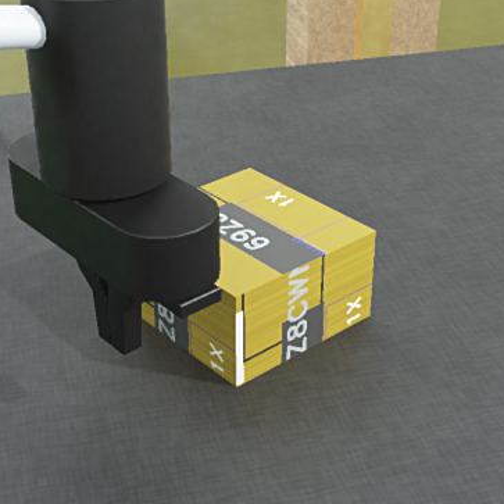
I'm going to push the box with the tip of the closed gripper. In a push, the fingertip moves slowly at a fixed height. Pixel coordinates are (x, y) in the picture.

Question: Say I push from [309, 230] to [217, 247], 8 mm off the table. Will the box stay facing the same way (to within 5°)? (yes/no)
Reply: no
